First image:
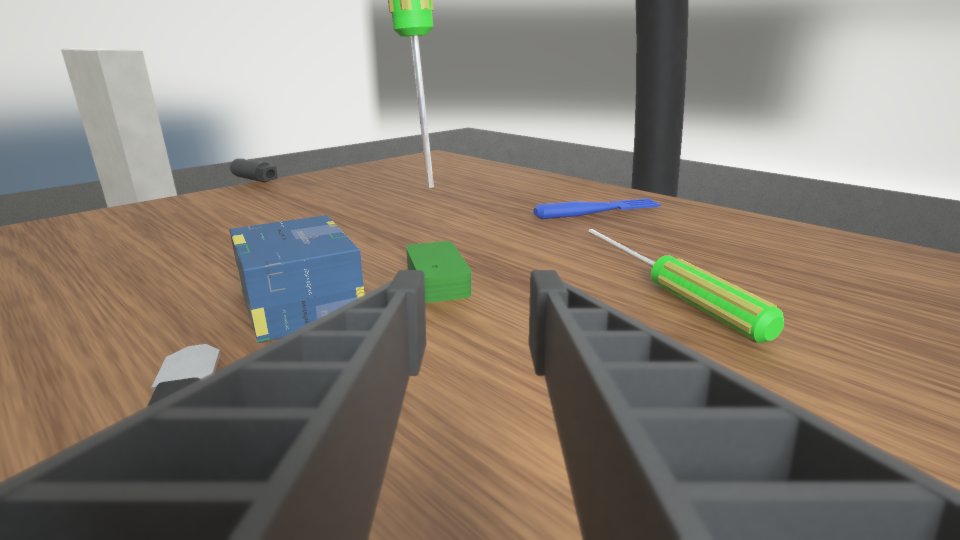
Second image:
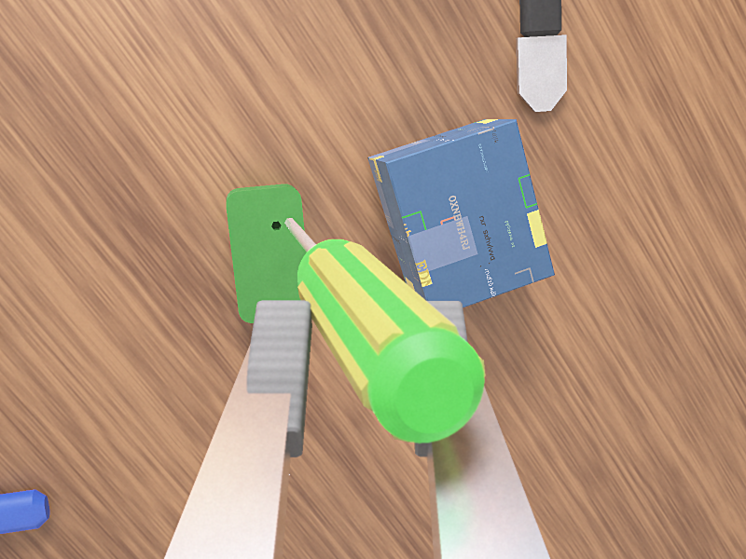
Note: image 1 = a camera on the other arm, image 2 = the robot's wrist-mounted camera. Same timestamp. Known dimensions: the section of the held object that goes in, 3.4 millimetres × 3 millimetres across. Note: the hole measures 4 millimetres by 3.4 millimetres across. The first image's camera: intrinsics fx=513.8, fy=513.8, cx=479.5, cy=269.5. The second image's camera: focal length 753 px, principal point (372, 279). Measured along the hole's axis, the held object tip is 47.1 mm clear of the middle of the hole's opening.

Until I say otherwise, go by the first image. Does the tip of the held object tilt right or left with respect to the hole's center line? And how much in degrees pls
Right, 4°

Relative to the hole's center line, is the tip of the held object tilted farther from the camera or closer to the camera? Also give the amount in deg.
Closer, 2°

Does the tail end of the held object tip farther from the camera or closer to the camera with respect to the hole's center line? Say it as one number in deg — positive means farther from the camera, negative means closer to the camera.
+2

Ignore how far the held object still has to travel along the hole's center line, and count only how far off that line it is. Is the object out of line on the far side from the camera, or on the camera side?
On the camera side, 7.7 mm.

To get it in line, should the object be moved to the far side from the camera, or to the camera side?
To the far side from the camera, 7.7 mm.

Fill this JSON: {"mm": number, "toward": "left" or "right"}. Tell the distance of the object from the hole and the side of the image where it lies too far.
{"mm": 0.8, "toward": "left"}

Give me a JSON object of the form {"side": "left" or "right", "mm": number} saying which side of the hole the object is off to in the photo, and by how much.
{"side": "left", "mm": 0.8}

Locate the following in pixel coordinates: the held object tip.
(430, 187)

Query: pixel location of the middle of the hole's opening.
(434, 266)

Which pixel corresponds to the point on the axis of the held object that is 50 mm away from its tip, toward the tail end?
(419, 83)

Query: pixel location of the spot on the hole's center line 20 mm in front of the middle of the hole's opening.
(433, 232)

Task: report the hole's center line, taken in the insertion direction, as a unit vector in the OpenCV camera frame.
[0.00, 0.92, 0.40]

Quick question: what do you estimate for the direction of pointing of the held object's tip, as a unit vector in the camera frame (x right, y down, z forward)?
[0.07, 0.93, 0.37]

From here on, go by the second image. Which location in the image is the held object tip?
(289, 222)

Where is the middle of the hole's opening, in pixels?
(276, 225)

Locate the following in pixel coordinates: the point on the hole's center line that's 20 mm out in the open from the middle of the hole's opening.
(279, 233)

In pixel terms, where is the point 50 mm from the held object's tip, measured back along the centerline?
(316, 254)

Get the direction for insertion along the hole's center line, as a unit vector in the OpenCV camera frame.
[-0.18, -0.20, 0.96]

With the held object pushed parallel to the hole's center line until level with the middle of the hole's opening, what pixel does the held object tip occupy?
(280, 206)

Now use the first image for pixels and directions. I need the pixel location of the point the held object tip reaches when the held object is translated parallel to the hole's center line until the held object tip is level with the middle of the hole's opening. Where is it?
(433, 271)
